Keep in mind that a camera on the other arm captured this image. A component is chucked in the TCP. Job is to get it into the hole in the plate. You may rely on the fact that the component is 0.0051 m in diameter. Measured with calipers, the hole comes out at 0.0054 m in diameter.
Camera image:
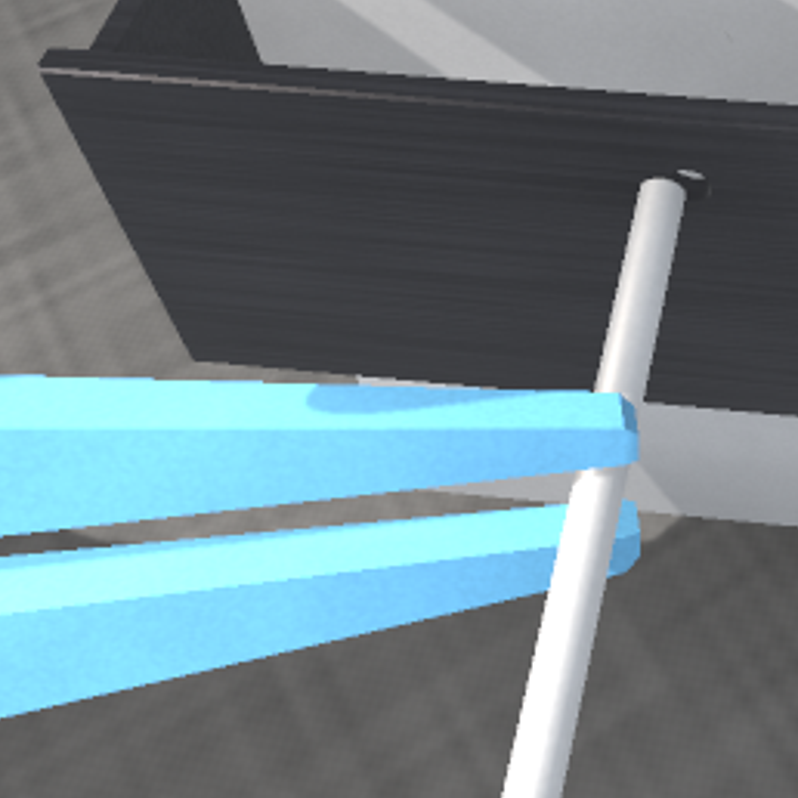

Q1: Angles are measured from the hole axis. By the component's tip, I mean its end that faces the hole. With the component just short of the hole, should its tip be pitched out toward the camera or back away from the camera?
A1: Back away from the camera
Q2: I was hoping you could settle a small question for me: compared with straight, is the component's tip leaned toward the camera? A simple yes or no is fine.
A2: Yes
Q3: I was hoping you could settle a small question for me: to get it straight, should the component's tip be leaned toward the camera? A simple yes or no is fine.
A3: No
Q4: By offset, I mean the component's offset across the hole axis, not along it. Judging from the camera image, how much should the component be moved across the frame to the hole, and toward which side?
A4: 2.6 mm toward the right
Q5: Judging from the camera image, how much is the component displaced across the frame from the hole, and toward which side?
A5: 2.6 mm toward the left
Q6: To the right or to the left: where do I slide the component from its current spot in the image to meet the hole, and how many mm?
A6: To the right, 2.6 mm
